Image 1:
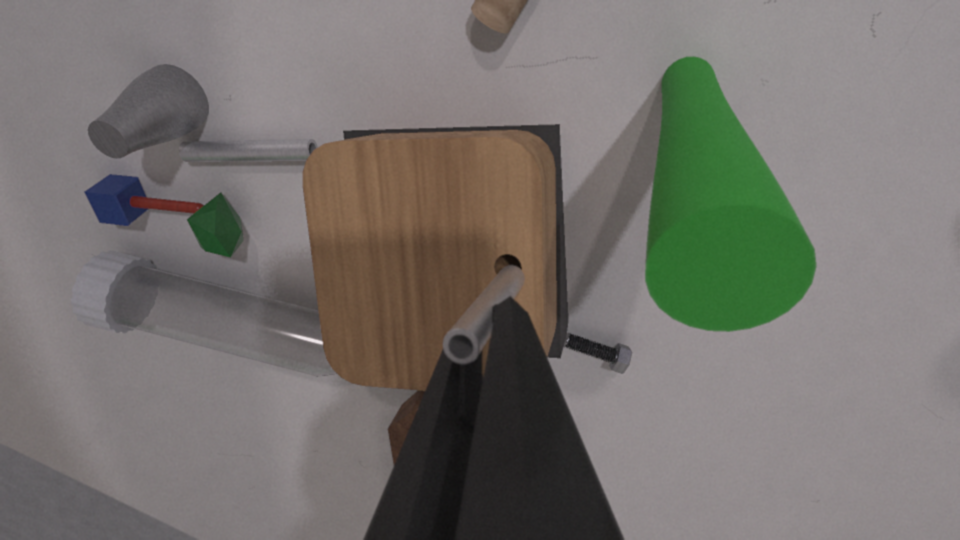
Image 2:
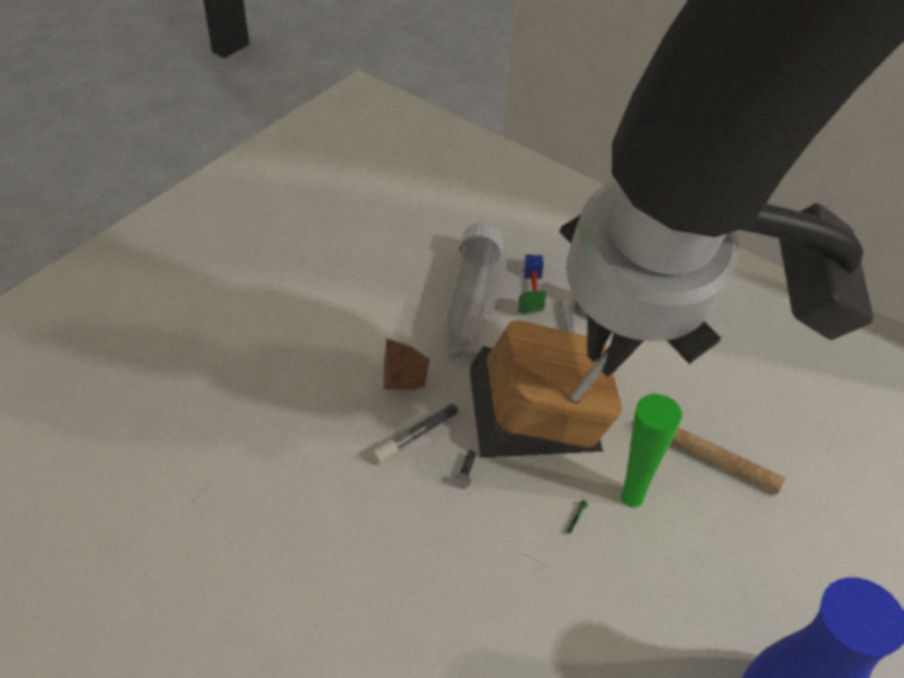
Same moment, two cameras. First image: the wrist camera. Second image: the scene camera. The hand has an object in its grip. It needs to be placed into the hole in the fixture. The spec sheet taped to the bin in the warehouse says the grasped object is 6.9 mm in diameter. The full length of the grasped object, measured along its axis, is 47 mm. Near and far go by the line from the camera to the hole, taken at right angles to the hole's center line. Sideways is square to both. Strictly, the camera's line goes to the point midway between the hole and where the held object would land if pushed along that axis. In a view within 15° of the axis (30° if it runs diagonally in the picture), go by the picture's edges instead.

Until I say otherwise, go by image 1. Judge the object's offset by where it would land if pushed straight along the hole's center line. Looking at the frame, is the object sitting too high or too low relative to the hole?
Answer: Too low
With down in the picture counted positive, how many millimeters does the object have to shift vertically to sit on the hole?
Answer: -2 mm
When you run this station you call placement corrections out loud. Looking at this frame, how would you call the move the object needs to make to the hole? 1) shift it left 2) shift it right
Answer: 1
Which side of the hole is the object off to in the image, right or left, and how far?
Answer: Right, 1 mm
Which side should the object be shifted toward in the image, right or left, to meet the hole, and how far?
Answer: Left, 1 mm
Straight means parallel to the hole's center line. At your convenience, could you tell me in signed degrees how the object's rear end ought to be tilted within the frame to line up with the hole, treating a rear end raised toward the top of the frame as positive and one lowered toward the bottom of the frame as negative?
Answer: -2°
